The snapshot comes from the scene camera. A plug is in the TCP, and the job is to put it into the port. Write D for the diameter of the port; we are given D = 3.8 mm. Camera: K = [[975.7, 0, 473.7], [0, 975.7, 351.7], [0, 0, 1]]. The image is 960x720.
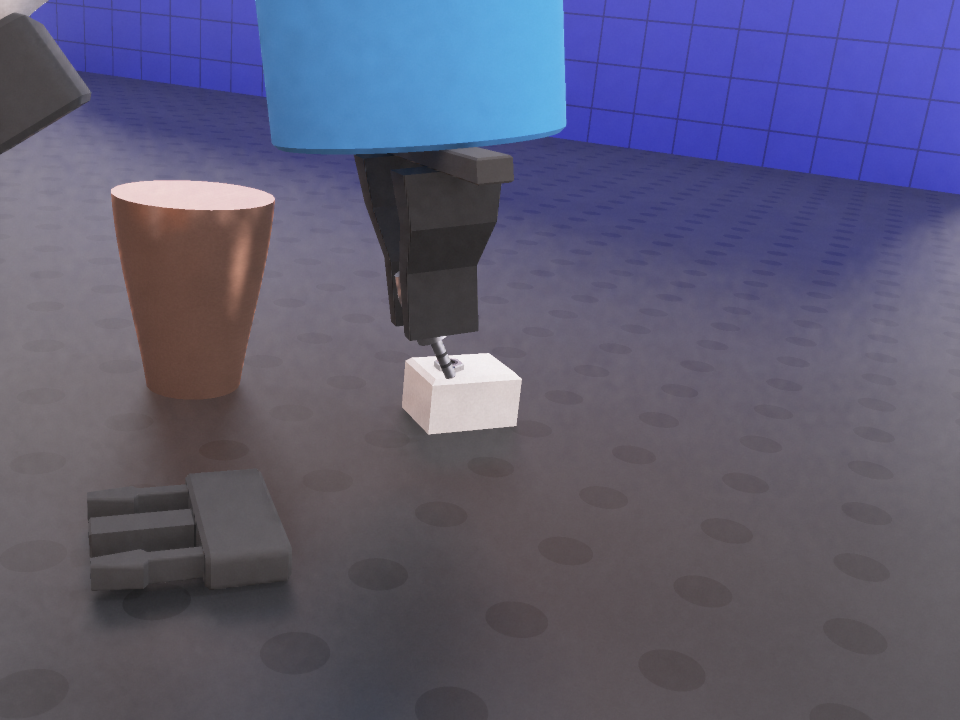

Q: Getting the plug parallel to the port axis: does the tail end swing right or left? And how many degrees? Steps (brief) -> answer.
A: Bottom at (451,377)
10 mm back along its center line: (438,348)
If it were straight, that would be at (454,345)
The difference has a component of 15.1 px left
At about 3.38 px/mm, that's 15.1 / 3.38 = 4.5 mm
Its tail end leans asin(4.5 / 10) = 27° that way, so its bottom points right
Answer: right, 27°

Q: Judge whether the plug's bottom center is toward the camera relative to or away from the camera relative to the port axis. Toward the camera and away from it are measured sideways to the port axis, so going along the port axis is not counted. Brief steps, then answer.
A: Bottom at (451,377), port at (449,361)
Gap along the axis ≈ 0.7 mm
Pushed straight in, it lands at (451,379)
Its miss has a component of 17.4 px toward the camera
Scale that way ≈ 1.09 px/mm
Offset = 17.4 / 1.09 = 16.0 mm
Answer: toward

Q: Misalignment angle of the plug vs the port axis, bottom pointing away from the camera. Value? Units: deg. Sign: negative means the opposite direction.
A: 5

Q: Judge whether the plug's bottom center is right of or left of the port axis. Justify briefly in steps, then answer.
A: Bottom at (451,377), port at (449,361)
Gap along the axis ≈ 0.7 mm
Pushed straight in, it lands at (451,379)
Its miss has a component of 3.5 px right
Scale that way ≈ 3.25 px/mm
Offset = 3.5 / 3.25 = 1.1 mm
Answer: right

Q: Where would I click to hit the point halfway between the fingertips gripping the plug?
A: (433,326)

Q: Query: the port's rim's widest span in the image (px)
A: 12 px

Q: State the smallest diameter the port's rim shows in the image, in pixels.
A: 4 px

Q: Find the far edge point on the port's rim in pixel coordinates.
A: (449,359)

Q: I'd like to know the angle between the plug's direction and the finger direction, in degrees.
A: 19°

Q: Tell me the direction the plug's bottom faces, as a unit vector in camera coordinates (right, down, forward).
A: [0.36, 0.86, 0.37]

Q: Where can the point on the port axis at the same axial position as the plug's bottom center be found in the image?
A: (449,359)
